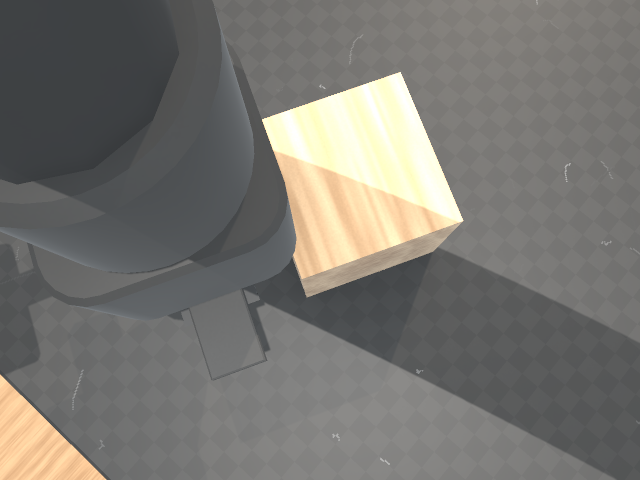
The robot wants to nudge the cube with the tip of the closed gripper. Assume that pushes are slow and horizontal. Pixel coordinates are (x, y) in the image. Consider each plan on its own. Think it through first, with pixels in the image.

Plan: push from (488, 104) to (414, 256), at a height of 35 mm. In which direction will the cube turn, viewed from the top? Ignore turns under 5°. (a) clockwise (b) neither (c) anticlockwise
Center of mass: (349, 194)
Looking along the push, its line passes 34 mm left of the center of mass.
Pushing on the left turns it clockwise.
Answer: a

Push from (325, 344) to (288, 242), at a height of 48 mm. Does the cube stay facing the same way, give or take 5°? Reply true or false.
Center of mass: (349, 194)
Looking along the push, its line passes 30 mm left of the center of mass.
Pushing on the left turns it clockwise.
Answer: false
